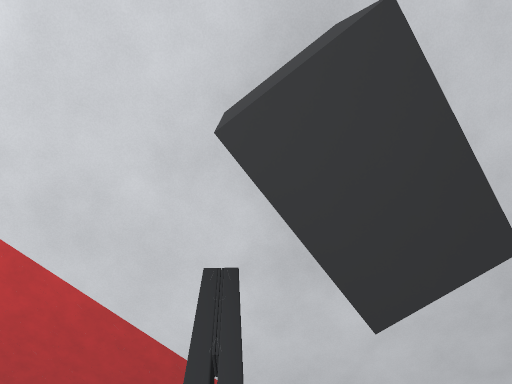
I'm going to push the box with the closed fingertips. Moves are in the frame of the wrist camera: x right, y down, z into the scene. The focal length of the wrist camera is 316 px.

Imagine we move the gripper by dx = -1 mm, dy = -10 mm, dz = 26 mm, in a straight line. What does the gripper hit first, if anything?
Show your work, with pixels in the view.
Path of the gripper's tip: (222, 280) to (225, 247)
Height above the table: 41 mm to 13 mm
Nothing is in the way.
Answer: Nothing
